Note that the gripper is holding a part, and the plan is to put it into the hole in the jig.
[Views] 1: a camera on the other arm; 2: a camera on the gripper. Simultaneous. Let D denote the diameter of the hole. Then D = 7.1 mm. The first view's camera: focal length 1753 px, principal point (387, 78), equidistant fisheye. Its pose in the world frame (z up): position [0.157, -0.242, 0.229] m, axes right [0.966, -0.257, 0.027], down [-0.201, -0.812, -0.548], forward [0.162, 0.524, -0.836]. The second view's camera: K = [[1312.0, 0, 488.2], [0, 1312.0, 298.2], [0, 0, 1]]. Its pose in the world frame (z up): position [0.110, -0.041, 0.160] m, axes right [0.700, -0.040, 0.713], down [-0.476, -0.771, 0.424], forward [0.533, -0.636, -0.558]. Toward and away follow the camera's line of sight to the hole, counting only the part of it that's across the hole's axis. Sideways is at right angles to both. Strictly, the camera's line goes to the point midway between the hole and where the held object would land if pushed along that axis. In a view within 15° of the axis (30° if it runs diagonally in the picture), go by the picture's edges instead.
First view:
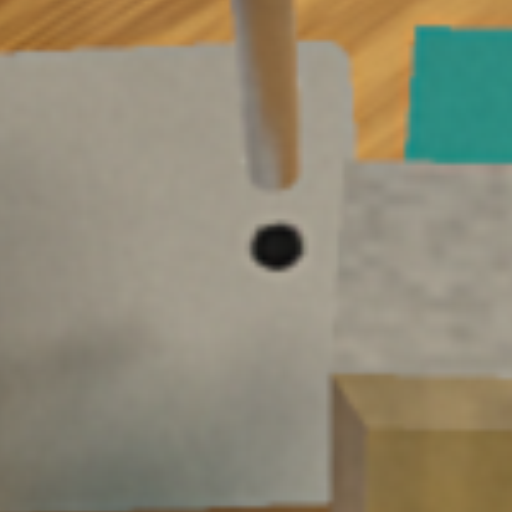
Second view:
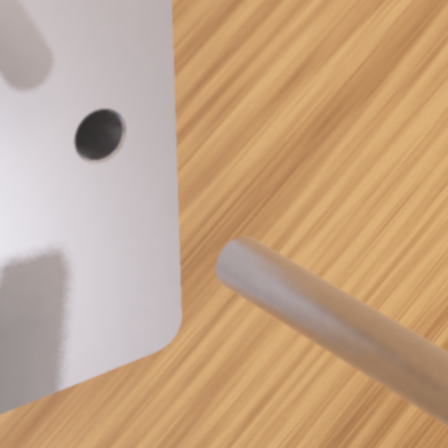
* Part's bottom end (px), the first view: (273, 168)
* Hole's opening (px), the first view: (277, 245)
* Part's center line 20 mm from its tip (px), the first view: (267, 68)
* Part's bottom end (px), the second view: (239, 262)
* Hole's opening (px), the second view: (100, 136)
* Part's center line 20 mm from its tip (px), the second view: (346, 327)
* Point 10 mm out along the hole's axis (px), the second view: (143, 164)
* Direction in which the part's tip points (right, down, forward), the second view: [-0.71, -0.38, 0.59]
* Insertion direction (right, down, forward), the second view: [-0.71, -0.42, 0.56]
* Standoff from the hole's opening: 29.8 mm
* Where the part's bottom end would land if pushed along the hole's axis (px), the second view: (104, 171)
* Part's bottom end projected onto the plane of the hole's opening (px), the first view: (279, 279)
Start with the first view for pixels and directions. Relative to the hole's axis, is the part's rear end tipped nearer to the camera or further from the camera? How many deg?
Further, 2.9°
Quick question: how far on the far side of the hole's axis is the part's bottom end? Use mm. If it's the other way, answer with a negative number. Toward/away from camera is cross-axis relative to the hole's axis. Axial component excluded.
-5.2
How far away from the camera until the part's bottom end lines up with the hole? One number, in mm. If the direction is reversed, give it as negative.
+5.2
